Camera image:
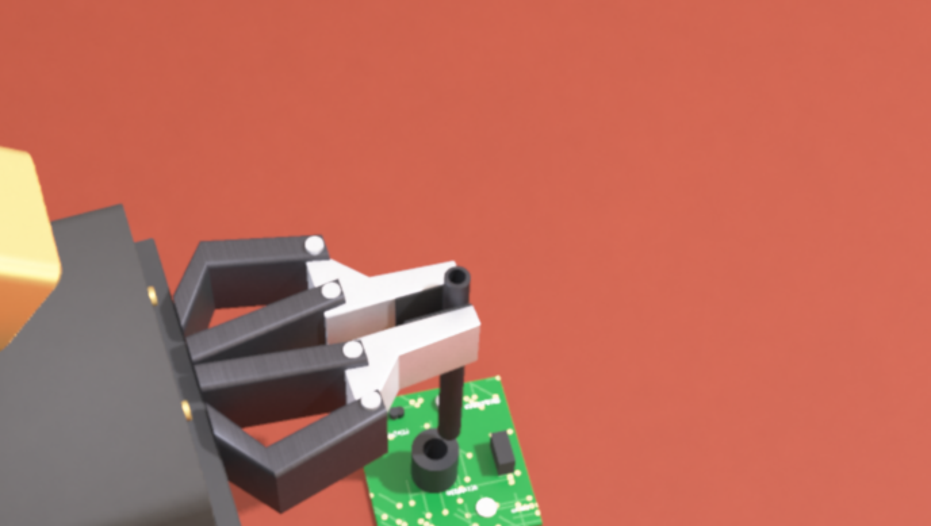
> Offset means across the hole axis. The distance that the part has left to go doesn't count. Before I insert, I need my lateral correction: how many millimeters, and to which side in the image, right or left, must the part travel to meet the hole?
3.8 mm, left
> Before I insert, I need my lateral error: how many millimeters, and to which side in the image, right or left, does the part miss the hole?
3.8 mm, right
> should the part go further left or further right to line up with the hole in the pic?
further left
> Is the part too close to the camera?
No.
